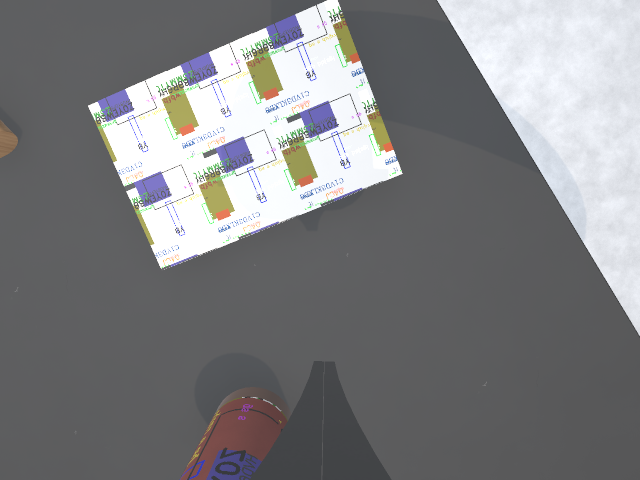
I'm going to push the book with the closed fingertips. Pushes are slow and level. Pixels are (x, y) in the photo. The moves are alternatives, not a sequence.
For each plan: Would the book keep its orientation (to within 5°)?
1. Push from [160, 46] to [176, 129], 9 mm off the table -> No
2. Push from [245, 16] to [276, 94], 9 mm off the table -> No
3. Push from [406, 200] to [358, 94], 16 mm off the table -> No
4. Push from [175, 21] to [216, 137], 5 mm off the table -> No
